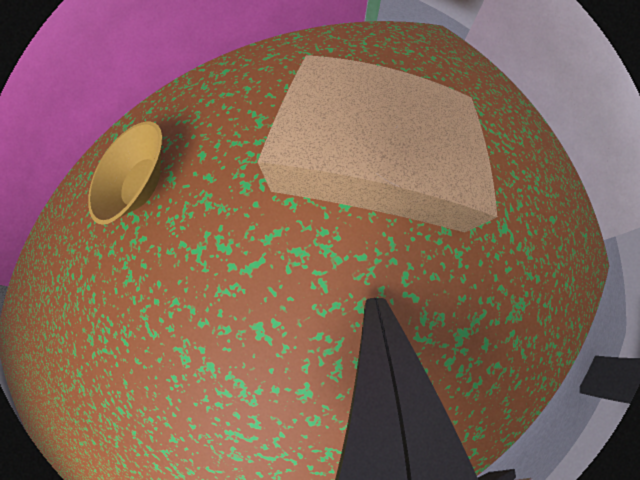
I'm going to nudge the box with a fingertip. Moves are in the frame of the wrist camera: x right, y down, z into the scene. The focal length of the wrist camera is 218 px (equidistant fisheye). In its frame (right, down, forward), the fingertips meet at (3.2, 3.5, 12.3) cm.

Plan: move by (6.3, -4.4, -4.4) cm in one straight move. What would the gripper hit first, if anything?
Nothing

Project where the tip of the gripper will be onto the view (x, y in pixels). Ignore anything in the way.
(512, 222)

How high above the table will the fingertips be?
6.1 cm

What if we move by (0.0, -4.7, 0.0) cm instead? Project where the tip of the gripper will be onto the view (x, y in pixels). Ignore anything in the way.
(375, 220)

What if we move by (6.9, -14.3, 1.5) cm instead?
(442, 109)

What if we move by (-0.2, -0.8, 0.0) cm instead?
(371, 287)
